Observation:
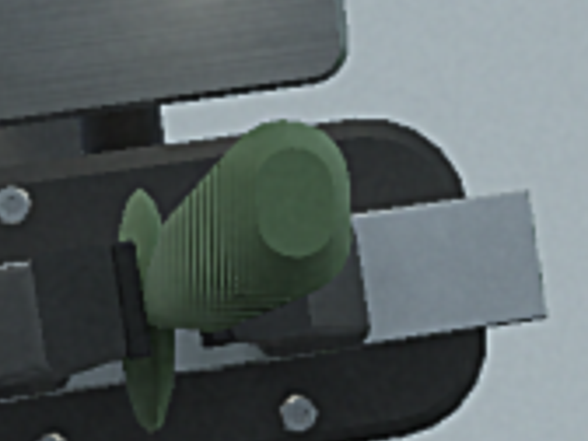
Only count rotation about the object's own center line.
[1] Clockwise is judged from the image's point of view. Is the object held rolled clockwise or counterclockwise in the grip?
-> Clockwise

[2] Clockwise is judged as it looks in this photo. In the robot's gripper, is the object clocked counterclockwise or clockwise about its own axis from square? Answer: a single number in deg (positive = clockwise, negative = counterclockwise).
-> 6
